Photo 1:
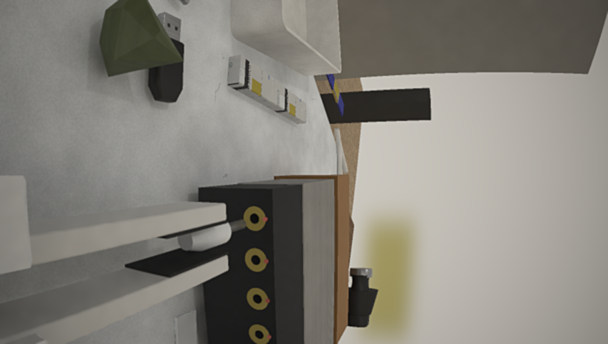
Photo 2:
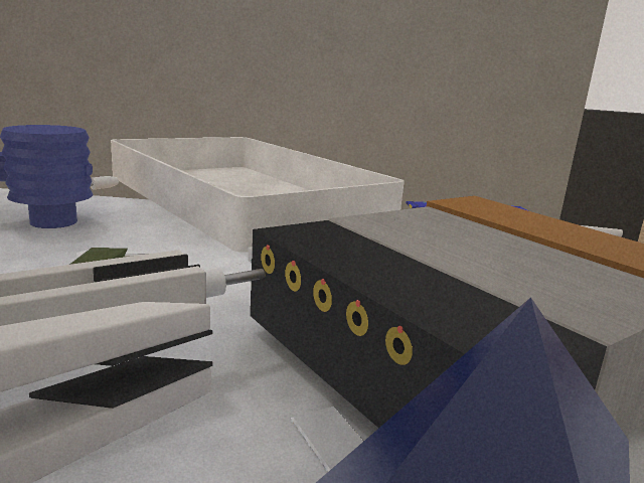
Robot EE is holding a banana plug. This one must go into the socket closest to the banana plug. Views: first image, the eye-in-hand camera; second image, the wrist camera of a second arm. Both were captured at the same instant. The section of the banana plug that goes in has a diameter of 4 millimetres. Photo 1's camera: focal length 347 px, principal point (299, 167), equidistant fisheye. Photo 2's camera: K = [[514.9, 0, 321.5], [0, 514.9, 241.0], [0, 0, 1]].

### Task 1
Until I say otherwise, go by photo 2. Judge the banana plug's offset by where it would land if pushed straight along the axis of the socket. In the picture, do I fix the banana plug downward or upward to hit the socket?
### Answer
Fix it upward in the picture.

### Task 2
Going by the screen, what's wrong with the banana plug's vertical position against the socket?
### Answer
It's low

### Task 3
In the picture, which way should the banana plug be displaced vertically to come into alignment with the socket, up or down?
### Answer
Up
